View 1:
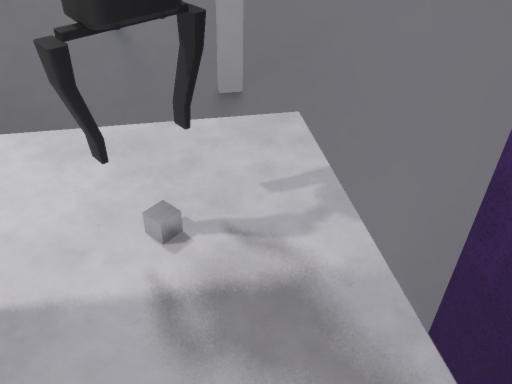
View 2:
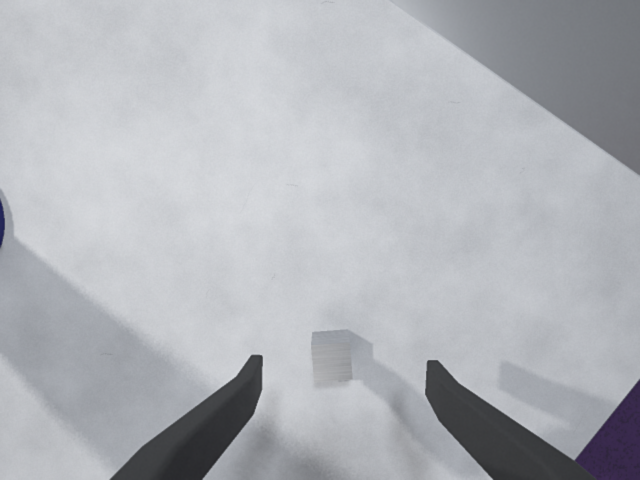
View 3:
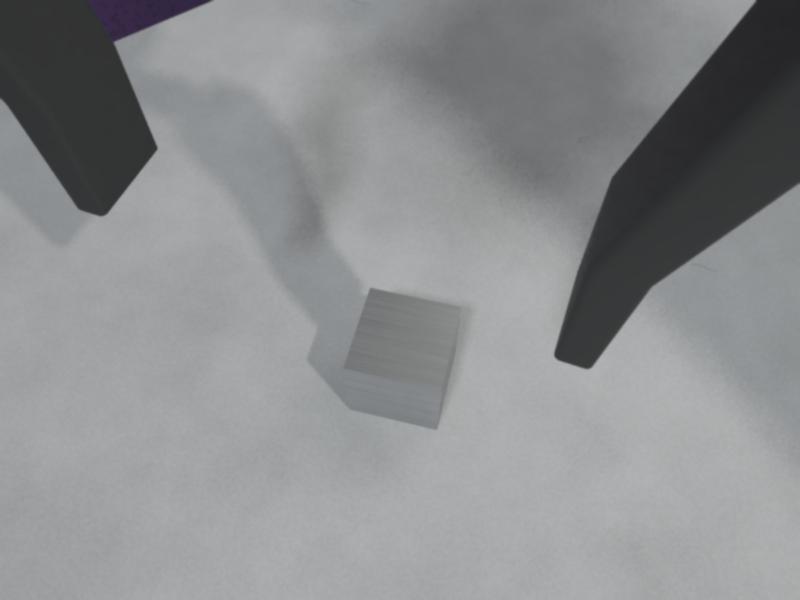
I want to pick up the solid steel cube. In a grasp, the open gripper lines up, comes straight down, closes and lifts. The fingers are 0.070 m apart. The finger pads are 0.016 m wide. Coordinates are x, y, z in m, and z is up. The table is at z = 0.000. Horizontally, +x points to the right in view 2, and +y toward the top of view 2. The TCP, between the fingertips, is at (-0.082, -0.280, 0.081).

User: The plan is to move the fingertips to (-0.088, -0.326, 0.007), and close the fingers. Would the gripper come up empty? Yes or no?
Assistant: Yes

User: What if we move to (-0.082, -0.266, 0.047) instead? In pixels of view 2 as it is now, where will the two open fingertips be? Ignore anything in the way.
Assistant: (272, 318) and (409, 322)

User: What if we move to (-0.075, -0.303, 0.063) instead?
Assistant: (283, 402) and (428, 407)

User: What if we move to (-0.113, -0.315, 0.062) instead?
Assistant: (207, 424) and (350, 428)

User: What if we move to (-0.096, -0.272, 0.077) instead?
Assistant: (231, 351) and (390, 356)
